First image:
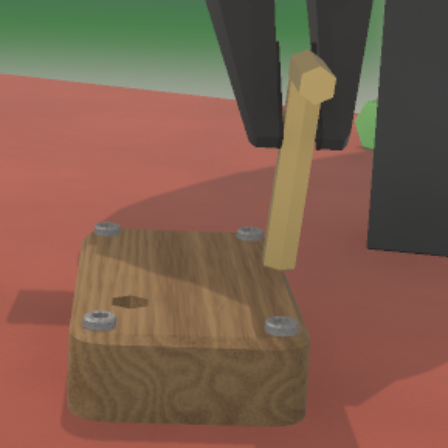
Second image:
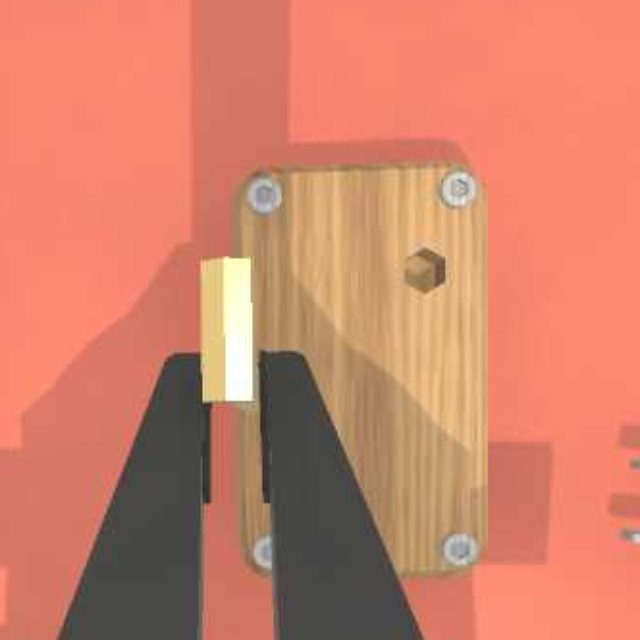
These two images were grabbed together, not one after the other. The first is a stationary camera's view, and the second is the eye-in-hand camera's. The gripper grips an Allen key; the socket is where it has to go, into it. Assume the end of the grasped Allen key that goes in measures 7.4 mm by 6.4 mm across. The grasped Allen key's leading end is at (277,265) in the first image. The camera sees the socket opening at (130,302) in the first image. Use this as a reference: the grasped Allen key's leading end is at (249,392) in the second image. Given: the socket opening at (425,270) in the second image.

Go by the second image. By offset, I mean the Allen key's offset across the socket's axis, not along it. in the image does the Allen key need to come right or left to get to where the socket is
right
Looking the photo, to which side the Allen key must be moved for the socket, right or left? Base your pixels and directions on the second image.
Right
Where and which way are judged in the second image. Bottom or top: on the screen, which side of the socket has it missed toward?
bottom
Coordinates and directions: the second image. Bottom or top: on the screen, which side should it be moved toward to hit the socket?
top
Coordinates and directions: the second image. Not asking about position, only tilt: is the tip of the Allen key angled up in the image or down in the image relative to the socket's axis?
down
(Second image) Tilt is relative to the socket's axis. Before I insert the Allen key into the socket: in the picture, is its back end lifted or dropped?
Lifted
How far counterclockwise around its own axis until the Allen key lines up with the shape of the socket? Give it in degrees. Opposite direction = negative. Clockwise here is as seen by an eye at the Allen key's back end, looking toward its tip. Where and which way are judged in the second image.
0
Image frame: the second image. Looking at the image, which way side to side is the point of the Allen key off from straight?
Right
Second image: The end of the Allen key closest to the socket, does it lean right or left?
It leans right.
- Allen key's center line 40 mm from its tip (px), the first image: (306,76)
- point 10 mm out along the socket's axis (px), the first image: (132,251)
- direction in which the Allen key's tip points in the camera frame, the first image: [-0.12, 0.96, 0.24]
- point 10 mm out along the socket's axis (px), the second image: (436,262)
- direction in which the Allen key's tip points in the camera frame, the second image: [0.14, -0.02, 0.99]
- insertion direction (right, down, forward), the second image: [0.06, -0.07, 1.00]
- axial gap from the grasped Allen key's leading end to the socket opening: 2 mm
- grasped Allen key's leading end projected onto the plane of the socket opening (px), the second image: (249,392)
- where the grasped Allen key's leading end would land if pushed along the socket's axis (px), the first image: (277,274)
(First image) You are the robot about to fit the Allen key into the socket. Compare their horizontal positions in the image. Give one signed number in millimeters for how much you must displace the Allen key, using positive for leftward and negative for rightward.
+29 mm
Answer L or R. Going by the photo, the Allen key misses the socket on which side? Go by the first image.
R
